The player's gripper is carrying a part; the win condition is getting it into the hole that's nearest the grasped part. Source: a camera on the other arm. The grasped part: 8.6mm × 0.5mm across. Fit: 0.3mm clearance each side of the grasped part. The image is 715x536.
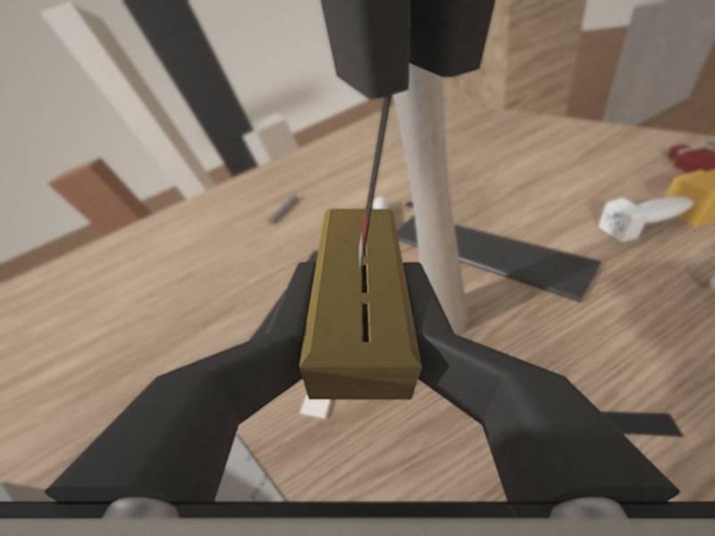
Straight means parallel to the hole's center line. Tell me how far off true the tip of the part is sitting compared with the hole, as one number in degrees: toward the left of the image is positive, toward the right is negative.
8°
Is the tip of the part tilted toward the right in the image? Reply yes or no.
no
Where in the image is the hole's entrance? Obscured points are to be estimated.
[364, 277]
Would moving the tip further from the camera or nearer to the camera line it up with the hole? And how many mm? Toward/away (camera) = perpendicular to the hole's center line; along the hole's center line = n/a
further, 1.4 mm
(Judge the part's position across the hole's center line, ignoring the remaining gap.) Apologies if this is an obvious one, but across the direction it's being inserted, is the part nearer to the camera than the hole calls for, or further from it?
nearer
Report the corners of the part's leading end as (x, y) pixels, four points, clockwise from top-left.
[358, 247], [360, 248], [361, 269], [359, 269]
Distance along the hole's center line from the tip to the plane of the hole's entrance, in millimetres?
6.9 mm
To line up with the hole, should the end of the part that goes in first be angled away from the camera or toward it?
away
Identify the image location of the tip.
[360, 258]
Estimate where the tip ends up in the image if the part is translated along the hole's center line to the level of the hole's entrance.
[359, 281]
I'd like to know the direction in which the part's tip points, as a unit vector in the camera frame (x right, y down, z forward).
[-0.14, 0.82, 0.55]
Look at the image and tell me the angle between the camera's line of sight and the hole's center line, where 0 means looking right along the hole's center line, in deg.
46°
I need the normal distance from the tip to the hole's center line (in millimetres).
1.7 mm
